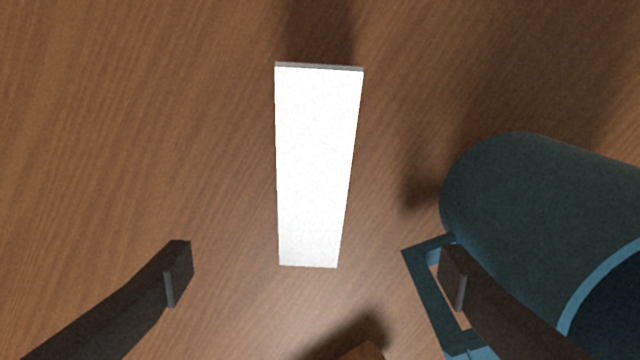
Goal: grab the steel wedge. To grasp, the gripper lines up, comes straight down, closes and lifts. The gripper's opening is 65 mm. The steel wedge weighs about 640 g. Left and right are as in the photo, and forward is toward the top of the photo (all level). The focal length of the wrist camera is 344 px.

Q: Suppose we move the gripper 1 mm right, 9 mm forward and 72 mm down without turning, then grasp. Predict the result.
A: It's held firmly, and lifts cleanly.
